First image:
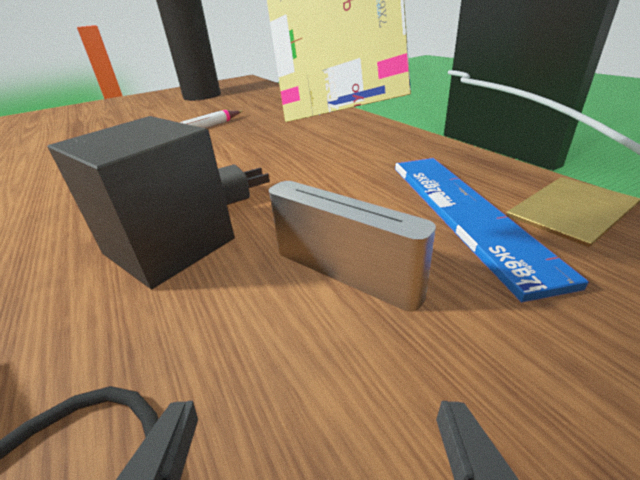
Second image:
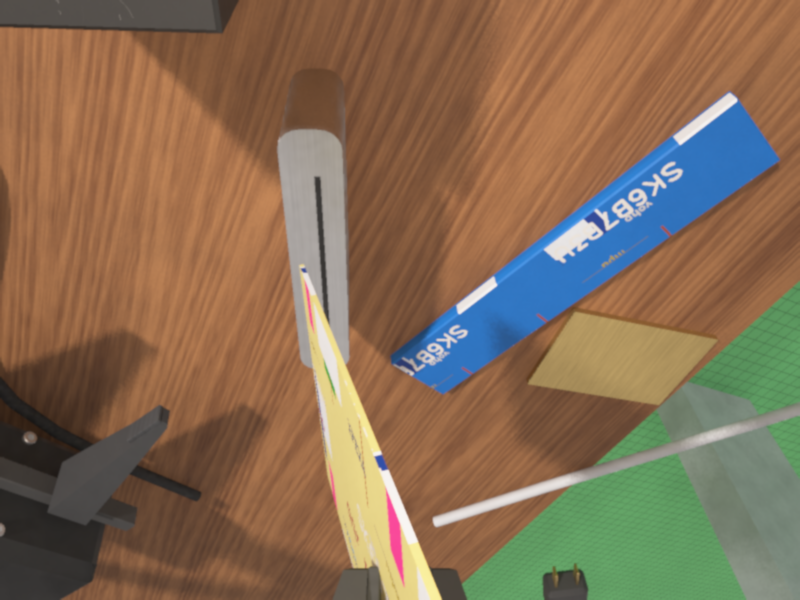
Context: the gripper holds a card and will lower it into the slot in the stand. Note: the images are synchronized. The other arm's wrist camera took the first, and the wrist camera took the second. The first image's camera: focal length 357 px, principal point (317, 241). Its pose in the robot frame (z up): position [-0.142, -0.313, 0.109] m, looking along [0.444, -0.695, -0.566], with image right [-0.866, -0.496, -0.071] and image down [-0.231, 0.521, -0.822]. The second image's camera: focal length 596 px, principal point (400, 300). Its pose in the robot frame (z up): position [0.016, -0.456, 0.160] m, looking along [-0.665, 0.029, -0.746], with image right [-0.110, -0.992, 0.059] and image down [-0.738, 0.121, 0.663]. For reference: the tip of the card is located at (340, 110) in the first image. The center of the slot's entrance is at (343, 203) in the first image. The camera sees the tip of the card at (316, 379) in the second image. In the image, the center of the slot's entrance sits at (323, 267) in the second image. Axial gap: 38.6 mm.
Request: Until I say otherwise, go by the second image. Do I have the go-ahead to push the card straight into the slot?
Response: Not yet. Swing the card's rear end 11 degrees left and 17 degrees away from the camera, pivoting on its tip. Turn it 2 degrees clockwise, as seen from its rear end. Then slide it straight in.
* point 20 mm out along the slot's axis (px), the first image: (341, 159)
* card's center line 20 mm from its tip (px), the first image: (333, 49)
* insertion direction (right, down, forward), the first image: [0.07, 0.82, 0.57]
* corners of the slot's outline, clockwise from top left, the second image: (314, 179), (320, 179), (330, 338), (325, 338)
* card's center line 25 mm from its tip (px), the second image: (340, 453)
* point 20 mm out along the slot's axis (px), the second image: (320, 320)
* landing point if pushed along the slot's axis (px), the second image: (323, 267)
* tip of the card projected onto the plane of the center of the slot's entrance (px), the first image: (343, 203)
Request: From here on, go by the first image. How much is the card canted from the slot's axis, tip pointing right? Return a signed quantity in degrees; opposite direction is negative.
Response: 5
